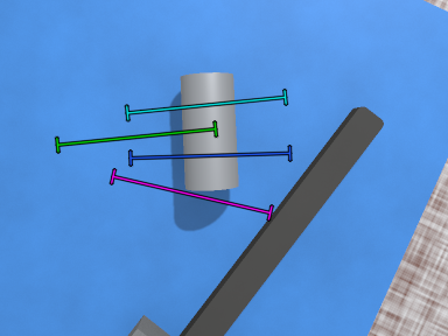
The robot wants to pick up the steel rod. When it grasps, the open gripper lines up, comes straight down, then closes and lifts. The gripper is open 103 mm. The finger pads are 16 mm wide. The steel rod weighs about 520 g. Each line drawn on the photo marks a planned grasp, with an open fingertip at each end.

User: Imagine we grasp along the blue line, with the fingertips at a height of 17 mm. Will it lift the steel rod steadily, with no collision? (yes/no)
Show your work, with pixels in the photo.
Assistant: Open fingertips: (130, 158) and (289, 153)
Way in: clear.
The fingers overlap it by 17 mm from their tips.
Width at the pads: 34 mm
Once gripped, the pads press on it about 5° from head-on.
Weight: about 520 g
Center of mass: (209, 131), 15 mm horizontally from the middle of where it's gripped
The pads can hold that.
Answer: yes
